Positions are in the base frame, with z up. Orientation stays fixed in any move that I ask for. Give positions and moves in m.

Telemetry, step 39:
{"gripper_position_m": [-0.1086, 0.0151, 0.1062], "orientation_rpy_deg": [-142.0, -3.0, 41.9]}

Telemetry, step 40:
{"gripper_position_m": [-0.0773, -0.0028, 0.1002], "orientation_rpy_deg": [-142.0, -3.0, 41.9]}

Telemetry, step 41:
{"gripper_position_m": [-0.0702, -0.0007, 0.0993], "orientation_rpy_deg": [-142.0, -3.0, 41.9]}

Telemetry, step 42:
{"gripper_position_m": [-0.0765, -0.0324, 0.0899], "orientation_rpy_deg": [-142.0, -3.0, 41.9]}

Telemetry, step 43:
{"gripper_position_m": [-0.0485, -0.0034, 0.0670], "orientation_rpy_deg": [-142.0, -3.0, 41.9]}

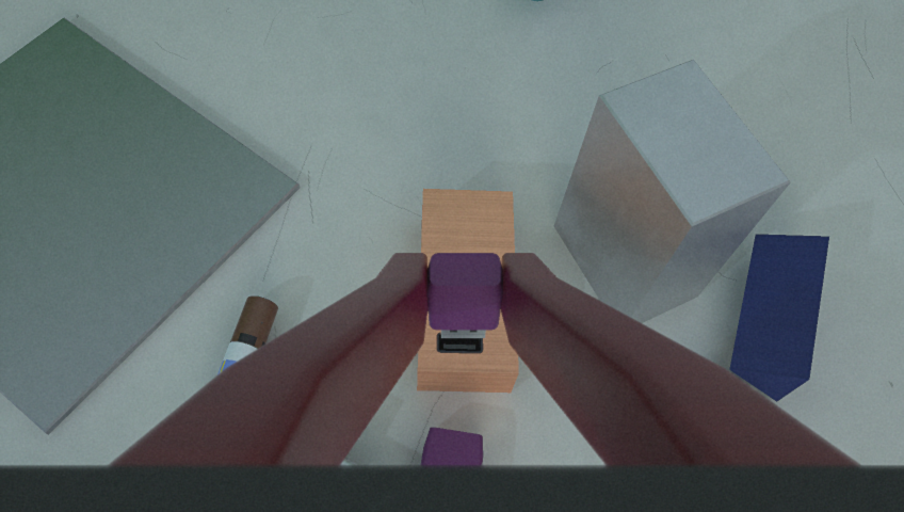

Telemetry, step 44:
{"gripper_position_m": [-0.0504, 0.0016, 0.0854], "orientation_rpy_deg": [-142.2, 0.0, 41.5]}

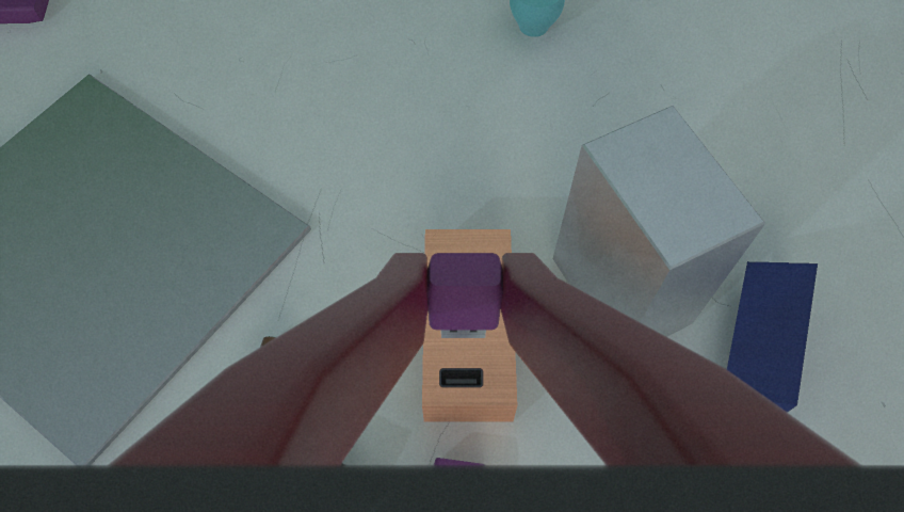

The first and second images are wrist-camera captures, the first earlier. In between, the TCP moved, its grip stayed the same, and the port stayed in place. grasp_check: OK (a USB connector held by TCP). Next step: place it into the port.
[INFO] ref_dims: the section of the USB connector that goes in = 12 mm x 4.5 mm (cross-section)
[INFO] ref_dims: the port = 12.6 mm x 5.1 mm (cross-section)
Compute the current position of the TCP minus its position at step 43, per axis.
[-0.0019, 0.0050, 0.0184]

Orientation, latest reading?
[-142.2, 0.0, 41.5]

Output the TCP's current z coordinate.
0.0854
